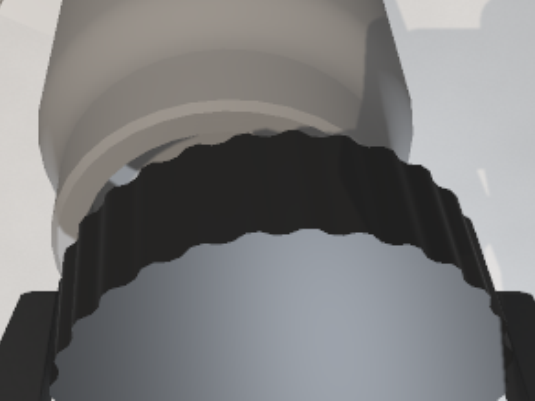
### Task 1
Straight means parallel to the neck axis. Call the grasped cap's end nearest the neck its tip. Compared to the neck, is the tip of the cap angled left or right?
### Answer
Left.
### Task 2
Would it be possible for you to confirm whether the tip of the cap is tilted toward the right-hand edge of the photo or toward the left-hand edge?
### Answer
It is tilted toward the left-hand edge.
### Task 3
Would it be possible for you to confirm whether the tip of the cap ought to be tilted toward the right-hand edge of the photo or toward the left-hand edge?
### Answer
It ought to be tilted toward the right-hand edge.
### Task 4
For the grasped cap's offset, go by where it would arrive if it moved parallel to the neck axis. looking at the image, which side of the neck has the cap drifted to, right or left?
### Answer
right
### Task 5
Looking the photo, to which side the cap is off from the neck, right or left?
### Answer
Right
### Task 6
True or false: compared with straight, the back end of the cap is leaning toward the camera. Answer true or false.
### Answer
false
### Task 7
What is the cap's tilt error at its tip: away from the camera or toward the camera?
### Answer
The tip is off by 4° toward the camera.
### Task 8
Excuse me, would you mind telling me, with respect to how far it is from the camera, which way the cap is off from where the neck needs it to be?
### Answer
Too near the camera
